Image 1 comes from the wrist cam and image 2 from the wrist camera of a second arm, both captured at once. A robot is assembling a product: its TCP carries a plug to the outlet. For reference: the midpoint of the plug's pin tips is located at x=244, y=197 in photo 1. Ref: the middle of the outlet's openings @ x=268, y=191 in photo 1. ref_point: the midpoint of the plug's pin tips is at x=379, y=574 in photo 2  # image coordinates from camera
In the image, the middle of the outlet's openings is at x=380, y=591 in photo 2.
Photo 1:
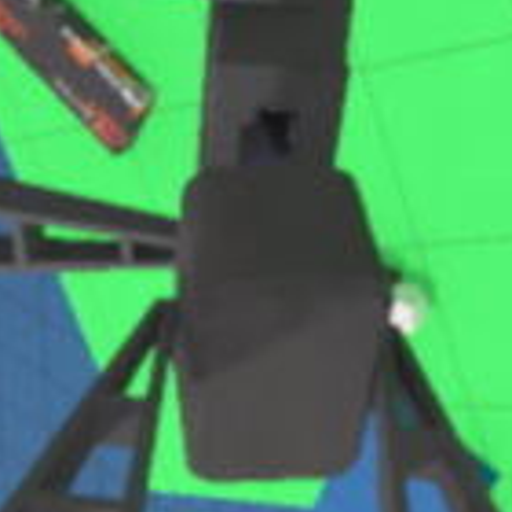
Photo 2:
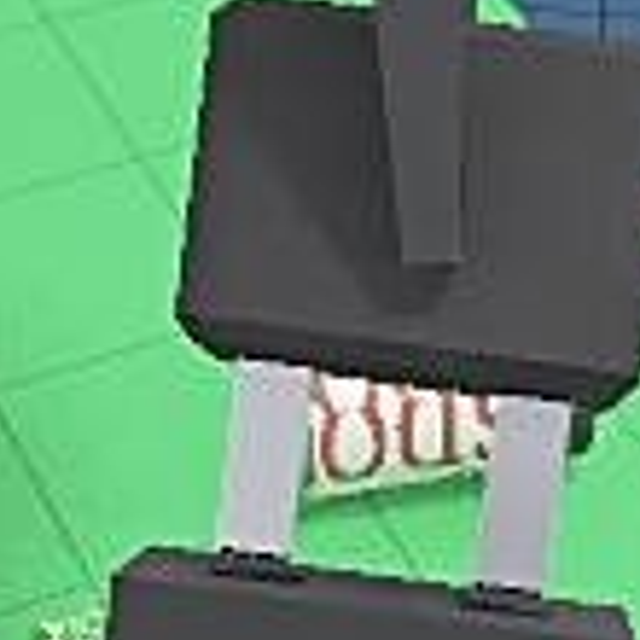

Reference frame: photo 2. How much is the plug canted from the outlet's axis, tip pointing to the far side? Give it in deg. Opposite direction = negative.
-8
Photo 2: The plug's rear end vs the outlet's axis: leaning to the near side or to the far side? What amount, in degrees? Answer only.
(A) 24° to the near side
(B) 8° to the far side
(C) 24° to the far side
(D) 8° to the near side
B
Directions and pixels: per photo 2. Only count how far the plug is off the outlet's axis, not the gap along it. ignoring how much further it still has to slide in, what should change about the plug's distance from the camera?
make it farther
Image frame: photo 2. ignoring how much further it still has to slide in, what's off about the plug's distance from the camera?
it's too close
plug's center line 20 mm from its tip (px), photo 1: x=262, y=280
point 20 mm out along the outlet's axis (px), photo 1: x=269, y=272
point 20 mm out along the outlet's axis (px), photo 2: x=409, y=361
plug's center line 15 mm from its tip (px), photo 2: x=404, y=398
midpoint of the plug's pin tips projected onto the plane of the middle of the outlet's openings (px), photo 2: x=376, y=598
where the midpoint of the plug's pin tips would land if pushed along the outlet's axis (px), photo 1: x=244, y=189
